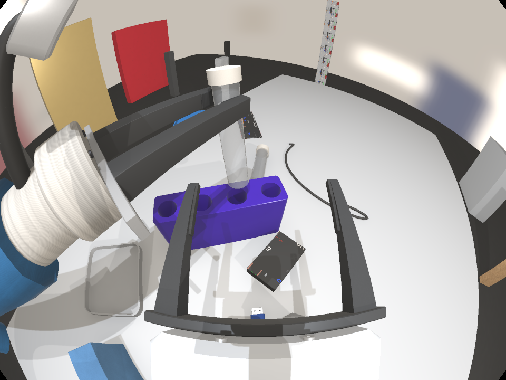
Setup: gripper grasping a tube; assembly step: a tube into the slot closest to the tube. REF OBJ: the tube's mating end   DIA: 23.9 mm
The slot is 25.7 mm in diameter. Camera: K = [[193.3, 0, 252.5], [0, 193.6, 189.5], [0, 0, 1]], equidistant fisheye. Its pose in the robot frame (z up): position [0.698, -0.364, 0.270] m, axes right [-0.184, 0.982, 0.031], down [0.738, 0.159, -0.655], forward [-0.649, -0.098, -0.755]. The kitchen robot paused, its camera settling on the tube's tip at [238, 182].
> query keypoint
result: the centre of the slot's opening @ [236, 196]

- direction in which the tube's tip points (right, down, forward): [0.06, 0.72, 0.69]
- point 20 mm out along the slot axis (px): [236, 185]
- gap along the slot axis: 22 mm
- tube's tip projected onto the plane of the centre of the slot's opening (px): [238, 194]
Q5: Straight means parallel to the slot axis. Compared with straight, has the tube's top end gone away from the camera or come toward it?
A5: Away
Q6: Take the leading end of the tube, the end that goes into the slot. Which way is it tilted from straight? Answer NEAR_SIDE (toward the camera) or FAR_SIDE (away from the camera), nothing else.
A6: NEAR_SIDE
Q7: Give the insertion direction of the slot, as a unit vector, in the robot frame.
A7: [0.00, 0.00, -1.00]
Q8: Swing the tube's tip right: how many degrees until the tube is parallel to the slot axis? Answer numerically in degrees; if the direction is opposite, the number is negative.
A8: -5
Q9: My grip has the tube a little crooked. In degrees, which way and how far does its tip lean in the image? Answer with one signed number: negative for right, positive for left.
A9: -5°
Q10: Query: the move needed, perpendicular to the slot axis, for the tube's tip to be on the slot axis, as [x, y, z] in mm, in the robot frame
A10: [3.3, -1.8, 0.0]
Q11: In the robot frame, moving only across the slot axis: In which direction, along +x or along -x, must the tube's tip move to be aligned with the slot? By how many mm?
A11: 3 mm +x
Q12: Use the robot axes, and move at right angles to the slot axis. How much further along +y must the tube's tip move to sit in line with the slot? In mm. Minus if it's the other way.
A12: -2
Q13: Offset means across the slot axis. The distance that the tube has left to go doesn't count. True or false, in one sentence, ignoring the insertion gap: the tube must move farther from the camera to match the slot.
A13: False, it must not move farther from the camera.
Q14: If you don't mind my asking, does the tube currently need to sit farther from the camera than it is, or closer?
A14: closer
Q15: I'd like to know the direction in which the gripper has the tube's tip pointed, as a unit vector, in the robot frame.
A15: [0.07, 0.11, -0.99]
